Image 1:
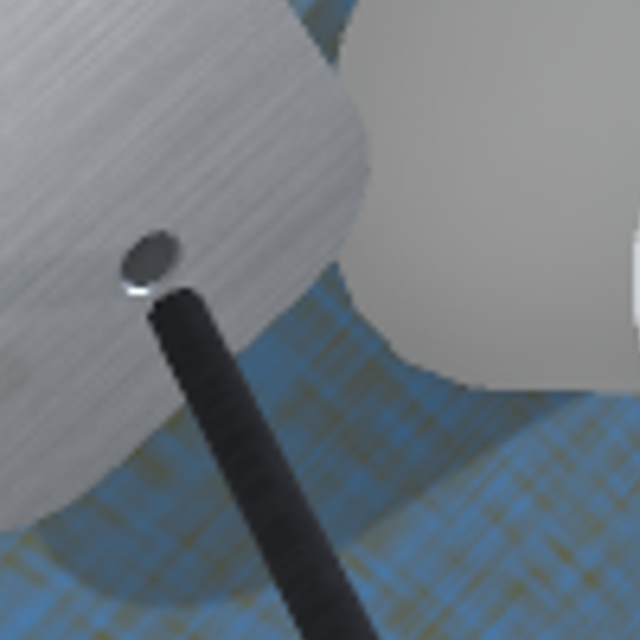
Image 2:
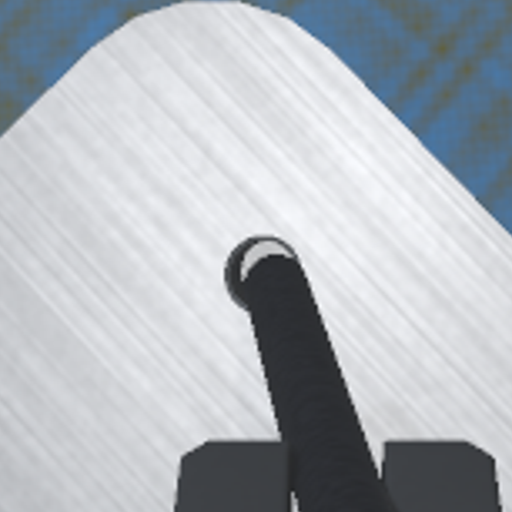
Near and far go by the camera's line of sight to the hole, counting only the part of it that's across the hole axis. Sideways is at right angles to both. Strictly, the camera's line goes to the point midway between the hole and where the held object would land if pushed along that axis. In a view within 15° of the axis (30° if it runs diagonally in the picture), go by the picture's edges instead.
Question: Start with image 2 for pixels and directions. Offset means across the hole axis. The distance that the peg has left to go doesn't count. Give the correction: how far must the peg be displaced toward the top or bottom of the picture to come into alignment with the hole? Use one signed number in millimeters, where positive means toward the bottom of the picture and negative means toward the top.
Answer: -1 mm

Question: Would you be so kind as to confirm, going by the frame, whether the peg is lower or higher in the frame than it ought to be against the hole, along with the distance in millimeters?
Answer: Lower, 1 mm

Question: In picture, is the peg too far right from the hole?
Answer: Yes

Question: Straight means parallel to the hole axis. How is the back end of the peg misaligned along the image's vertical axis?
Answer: Tilted down

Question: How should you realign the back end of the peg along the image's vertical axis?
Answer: Tilt it up

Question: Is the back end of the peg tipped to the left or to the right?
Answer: right

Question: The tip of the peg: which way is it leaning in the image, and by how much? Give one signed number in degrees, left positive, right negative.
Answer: 5°

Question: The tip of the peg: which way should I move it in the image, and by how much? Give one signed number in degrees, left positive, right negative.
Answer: -5°
